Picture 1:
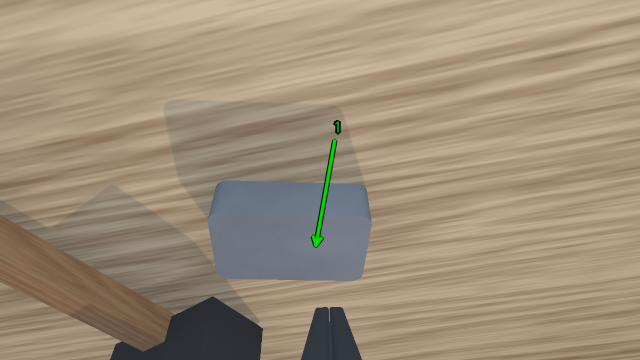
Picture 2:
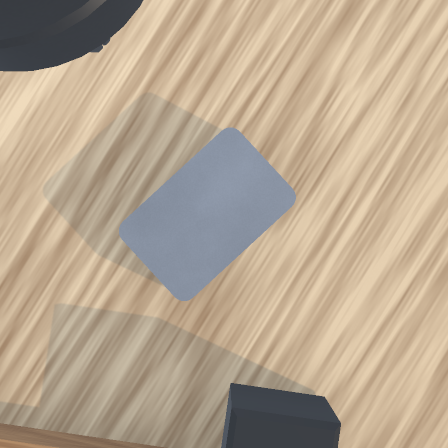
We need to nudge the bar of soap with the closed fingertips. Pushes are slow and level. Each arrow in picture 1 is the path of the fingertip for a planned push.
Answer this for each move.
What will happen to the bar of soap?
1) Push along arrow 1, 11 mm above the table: It slides, and turns clockwise by about 40° (seen from above).
